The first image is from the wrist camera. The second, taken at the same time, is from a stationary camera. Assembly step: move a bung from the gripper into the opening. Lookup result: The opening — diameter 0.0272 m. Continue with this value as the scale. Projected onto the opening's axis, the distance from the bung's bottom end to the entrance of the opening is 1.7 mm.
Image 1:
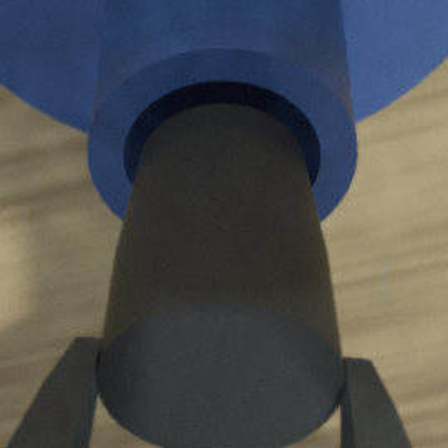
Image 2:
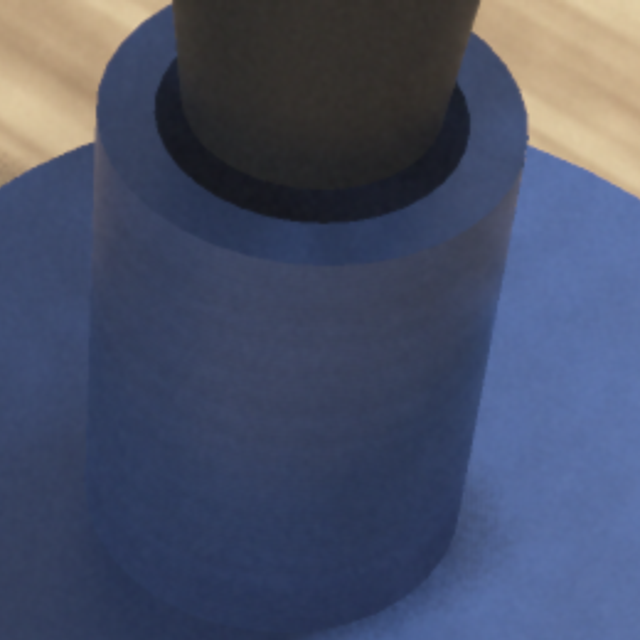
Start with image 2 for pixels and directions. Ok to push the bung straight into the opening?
Yes. It's lined up and straight, so push it straight in.
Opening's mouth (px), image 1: (221, 160)
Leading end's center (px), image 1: (221, 169)
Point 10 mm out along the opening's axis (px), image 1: (221, 210)
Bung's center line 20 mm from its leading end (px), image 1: (221, 275)
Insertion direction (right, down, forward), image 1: [0.03, -0.72, 0.69]
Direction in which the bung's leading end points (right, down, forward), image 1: [0.03, -0.72, 0.69]
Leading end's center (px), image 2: (312, 98)
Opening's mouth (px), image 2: (312, 113)
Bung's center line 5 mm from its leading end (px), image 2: (317, 52)
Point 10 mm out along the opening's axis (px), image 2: (322, 21)
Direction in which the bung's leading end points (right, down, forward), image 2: [-0.03, 0.61, 0.79]
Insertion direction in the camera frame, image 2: [-0.03, 0.62, 0.79]
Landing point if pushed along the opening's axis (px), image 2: (311, 114)
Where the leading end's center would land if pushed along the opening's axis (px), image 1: (221, 161)
